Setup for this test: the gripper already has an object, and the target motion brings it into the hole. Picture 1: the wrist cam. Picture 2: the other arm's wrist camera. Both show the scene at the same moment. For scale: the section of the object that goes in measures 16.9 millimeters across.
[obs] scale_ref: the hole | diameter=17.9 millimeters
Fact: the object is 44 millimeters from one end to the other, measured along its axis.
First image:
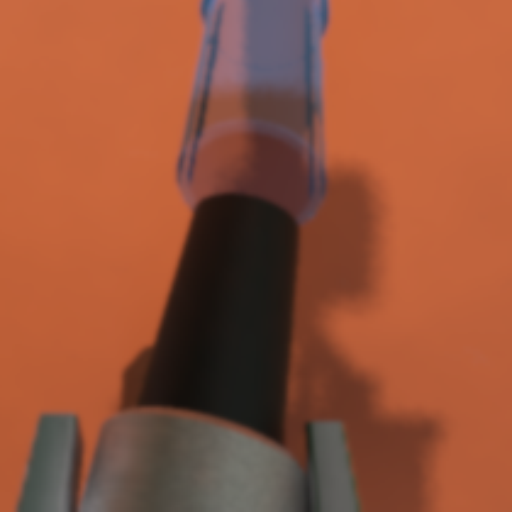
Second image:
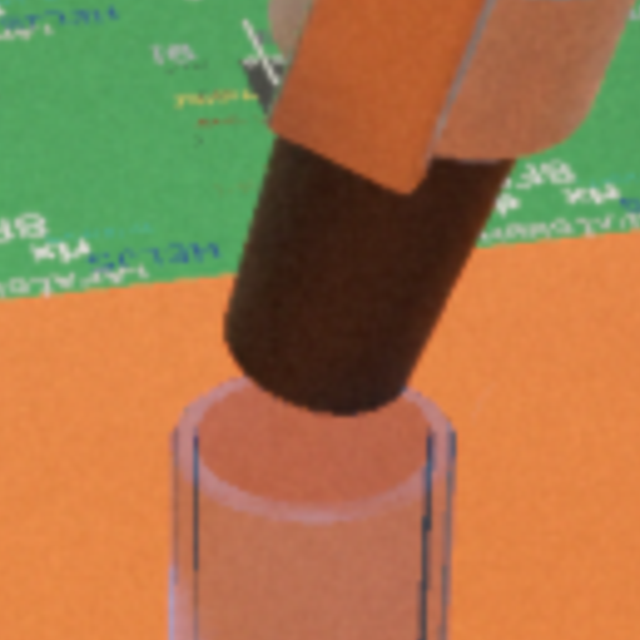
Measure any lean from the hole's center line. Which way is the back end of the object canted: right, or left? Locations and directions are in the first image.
It's canted left.
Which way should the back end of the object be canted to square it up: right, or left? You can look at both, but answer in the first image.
It should be canted right.
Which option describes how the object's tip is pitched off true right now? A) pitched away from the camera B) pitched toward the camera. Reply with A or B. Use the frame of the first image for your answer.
B
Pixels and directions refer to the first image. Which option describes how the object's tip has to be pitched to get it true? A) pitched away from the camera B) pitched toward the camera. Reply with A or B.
A
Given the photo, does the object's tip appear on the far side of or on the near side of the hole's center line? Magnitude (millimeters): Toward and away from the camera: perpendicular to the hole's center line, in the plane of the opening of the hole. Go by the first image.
far side, 0.1 mm
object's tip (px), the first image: (246, 223)
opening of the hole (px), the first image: (250, 182)
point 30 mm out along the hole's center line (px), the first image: (234, 364)
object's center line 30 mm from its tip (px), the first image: (200, 469)
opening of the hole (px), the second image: (314, 437)
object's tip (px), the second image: (318, 344)
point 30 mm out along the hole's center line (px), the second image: (323, 78)
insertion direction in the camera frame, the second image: [-0.06, 0.92, 0.39]
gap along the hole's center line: 8.0 mm
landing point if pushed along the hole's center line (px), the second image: (315, 437)
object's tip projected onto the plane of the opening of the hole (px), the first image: (249, 182)
